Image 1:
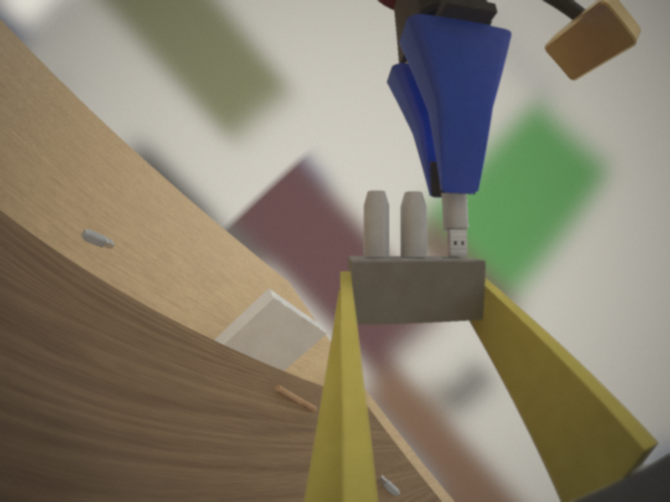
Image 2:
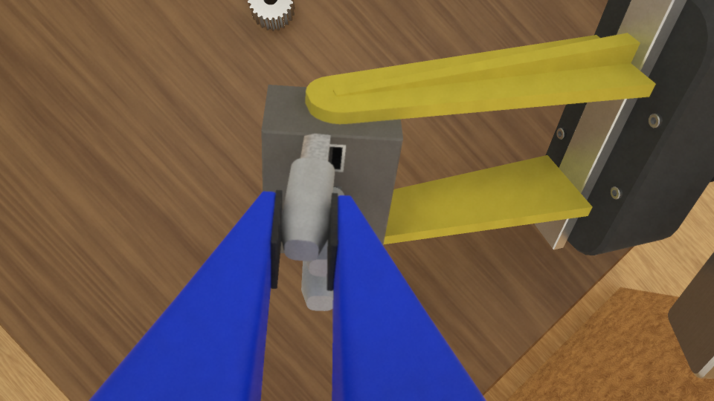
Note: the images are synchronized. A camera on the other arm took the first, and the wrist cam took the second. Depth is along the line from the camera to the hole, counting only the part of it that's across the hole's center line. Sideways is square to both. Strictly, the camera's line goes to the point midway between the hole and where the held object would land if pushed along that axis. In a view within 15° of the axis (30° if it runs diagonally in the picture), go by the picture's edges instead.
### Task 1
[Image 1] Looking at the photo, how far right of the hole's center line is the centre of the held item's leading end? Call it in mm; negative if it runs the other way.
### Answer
3.4
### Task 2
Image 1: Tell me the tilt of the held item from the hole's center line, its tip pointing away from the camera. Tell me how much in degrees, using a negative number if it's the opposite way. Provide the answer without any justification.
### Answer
-3.5
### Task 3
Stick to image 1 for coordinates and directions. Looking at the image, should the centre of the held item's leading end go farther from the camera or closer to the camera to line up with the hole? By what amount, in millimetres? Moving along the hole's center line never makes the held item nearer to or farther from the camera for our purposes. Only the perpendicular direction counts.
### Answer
Closer, 5.0 mm
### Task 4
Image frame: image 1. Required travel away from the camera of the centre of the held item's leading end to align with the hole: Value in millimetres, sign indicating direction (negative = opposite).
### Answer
-5.0
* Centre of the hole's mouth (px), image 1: [448, 257]
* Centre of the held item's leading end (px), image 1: [456, 256]
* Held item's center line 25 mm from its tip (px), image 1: [454, 201]
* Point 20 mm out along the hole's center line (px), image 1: [448, 211]
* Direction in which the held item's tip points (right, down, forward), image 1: [0.01, 1.00, -0.04]
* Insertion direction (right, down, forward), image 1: [0.00, 1.00, 0.03]
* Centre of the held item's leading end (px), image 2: [316, 144]
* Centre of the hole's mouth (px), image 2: [328, 157]
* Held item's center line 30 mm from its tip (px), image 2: [305, 220]
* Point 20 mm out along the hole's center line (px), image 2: [327, 205]
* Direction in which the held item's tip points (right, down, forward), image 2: [0.04, -0.69, 0.72]
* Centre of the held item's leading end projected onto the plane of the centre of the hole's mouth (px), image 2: [316, 143]
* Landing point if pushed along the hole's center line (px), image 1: [456, 257]
